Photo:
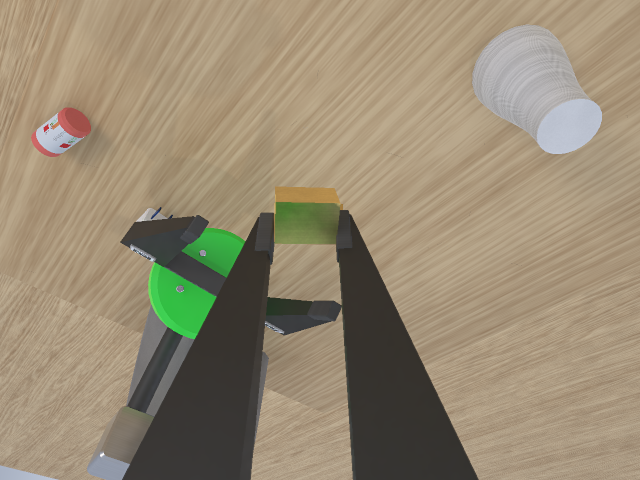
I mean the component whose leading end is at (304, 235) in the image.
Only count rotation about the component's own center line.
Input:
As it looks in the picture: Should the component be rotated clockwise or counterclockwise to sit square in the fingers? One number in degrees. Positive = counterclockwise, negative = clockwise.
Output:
-5.9
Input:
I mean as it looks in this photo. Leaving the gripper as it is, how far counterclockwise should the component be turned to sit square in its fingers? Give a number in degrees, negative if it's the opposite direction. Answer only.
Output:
-5.9
